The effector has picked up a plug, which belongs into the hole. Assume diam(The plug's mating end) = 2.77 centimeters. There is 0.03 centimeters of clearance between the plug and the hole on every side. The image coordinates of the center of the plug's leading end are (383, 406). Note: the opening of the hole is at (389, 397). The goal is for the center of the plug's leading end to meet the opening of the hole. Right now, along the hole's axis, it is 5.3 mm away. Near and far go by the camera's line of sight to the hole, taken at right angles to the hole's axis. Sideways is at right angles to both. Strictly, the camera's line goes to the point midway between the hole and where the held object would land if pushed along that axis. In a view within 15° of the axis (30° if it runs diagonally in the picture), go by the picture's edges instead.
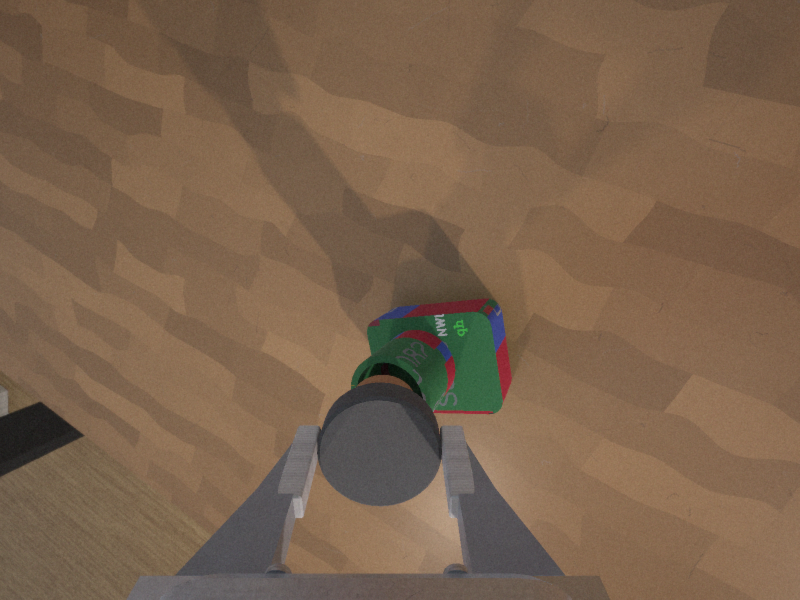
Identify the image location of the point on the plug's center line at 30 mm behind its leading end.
(379, 454)
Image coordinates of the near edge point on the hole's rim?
(410, 374)
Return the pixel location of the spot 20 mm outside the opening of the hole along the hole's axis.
(364, 422)
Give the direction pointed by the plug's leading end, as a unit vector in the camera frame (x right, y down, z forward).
[0.00, -0.23, 0.97]
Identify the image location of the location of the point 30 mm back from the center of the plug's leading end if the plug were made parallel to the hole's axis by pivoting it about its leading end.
(342, 450)
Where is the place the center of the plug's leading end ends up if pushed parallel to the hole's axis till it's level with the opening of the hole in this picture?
(388, 400)
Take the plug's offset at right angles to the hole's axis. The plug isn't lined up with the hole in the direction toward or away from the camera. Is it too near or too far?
Too far
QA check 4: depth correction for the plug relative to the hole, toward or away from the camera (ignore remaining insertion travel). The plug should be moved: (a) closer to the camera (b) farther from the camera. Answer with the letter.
a
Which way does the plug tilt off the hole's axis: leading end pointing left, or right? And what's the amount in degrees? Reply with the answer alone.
Left, 18°
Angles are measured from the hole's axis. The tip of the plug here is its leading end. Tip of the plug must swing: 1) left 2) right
2
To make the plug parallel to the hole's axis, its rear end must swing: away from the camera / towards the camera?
Away
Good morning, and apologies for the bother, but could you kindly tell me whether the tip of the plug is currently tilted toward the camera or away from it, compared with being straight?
Away
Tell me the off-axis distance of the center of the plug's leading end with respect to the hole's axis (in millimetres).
1.5 mm
